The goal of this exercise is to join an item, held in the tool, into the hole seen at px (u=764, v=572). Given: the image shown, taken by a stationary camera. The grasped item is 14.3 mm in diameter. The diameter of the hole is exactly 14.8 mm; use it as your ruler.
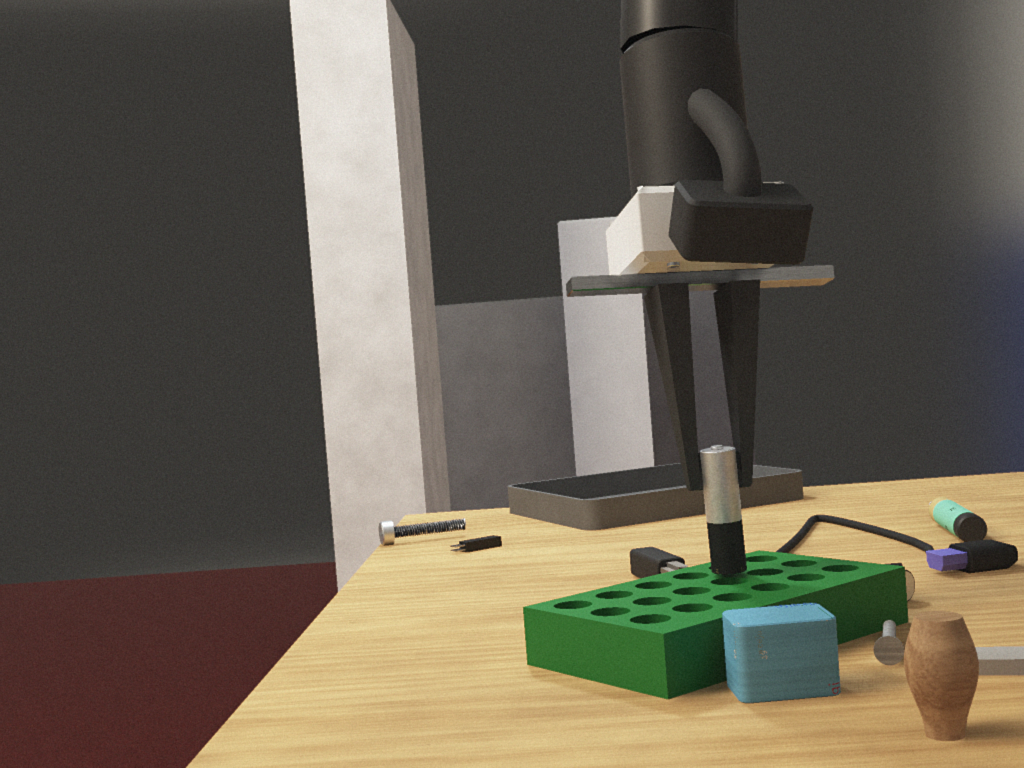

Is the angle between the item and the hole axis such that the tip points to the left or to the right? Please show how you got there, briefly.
Tip at (729, 571)
50 mm back along its center line: (717, 449)
If it were straight, that would be at (720, 448)
The difference has a component of 3.5 px to the left
At about 2.51 px/mm, that's 3.5 / 2.51 = 1.4 mm
Its upper end leans asin(1.4 / 50) = 2° that way, so its tip points to the right
So: Right
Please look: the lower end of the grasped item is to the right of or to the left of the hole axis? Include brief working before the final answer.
Tip at (729, 571), hole at (764, 572)
Gap along the axis ≈ 1.7 mm
Pushed straight in, it lands at (729, 575)
Its miss has a component of 35.5 px to the left
Scale that way ≈ 2.5 px/mm
Offset = 35.5 / 2.5 = 14.2 mm
So: Left
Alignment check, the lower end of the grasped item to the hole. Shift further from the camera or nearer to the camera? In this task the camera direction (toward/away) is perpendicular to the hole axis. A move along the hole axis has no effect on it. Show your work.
Tip at (729, 571), hole at (764, 572)
Gap along the axis ≈ 1.7 mm
Pushed straight in, it lands at (729, 575)
Its miss has a component of 1.7 px nearer to the camera
Scale that way ≈ 0.48 px/mm
Offset = 1.7 / 0.48 = 3.5 mm
So: Further
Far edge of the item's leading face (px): (729, 567)
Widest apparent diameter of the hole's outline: 37 px
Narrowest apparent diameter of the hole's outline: 7 px
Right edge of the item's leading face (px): (747, 569)
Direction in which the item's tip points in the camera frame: [0.11, 0.99, 0.08]
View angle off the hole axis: 79°
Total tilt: 3°
